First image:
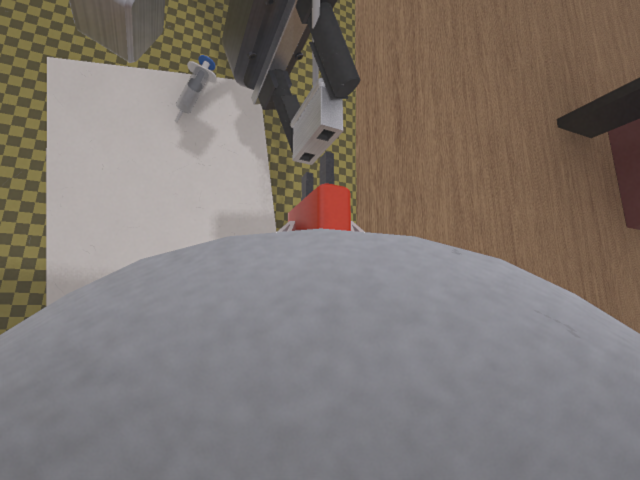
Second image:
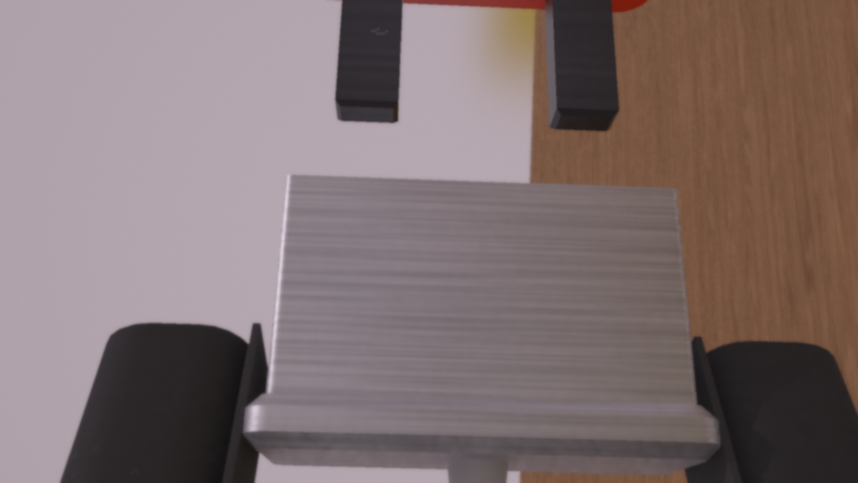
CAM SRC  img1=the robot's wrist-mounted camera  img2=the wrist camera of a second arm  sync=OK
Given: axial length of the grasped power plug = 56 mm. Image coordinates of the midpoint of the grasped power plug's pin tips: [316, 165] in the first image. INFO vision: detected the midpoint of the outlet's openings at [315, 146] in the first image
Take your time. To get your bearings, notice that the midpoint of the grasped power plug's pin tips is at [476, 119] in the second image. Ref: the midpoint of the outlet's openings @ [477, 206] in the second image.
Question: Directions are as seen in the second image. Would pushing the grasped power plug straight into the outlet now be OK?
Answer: Yes. It's lined up and straight, so guide it straight in.

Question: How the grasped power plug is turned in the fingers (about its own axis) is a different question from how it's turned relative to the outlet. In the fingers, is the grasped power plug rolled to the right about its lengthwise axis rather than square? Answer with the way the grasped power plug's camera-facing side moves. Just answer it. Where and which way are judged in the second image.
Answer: No
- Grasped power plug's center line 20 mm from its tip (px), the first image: [316, 204]
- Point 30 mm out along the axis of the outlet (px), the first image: [315, 204]
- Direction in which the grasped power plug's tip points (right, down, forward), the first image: [0.00, -0.96, 0.27]
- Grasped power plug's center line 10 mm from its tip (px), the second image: [476, 35]
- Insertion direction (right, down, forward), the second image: [-0.02, 0.93, -0.36]
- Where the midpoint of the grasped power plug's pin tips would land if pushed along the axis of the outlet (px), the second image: [476, 208]
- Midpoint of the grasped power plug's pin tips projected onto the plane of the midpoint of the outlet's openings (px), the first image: [316, 147]
